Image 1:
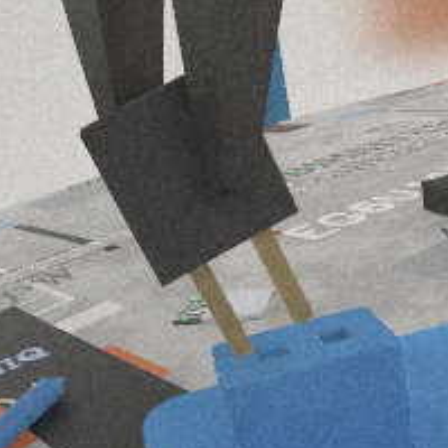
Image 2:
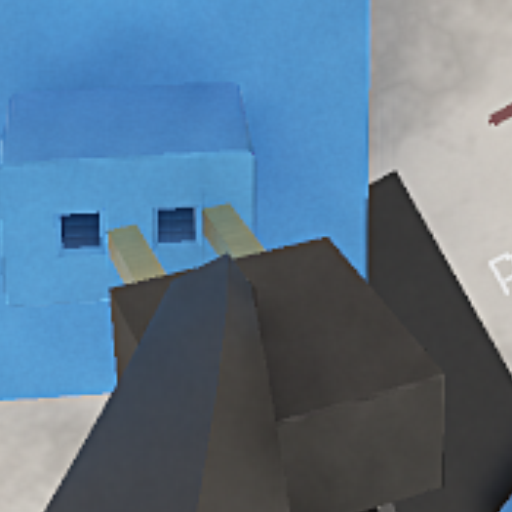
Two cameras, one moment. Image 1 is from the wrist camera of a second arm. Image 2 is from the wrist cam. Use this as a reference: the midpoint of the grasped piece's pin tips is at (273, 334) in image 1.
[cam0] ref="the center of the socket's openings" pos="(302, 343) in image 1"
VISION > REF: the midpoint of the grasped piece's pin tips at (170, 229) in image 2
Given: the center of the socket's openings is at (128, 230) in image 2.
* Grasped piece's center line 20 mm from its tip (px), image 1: (222, 237)
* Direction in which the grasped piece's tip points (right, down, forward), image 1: [0.39, 0.82, 0.42]
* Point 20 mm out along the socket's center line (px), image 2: (129, 317)
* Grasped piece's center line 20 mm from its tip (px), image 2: (225, 315)
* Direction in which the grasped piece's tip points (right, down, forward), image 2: [-0.36, -0.31, 0.88]
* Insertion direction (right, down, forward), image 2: [-0.10, -0.31, 0.95]
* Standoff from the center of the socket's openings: 4 mm
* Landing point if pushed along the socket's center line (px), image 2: (169, 214)
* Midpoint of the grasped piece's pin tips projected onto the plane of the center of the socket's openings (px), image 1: (277, 354)
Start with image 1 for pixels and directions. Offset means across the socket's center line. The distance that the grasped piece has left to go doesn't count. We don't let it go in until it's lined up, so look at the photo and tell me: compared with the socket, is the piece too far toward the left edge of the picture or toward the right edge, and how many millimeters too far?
Toward the left edge, 5 mm
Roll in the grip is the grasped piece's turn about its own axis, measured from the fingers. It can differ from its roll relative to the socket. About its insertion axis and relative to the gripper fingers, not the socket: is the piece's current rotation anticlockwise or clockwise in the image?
clockwise
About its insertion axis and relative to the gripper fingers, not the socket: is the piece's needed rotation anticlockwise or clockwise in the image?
anticlockwise
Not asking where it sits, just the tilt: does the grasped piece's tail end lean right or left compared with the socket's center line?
Left
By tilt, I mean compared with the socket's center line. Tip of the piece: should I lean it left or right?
Left.
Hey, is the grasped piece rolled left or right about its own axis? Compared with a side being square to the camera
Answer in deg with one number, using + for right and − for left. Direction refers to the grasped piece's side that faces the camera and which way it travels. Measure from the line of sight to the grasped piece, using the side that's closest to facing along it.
3.8
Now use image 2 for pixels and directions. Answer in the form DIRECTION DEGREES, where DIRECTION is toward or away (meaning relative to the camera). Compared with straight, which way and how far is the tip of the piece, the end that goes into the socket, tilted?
toward 1.7
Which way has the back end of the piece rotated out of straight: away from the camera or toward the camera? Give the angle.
Away from the camera, 1.7°
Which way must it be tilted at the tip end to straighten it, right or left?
right
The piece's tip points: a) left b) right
a
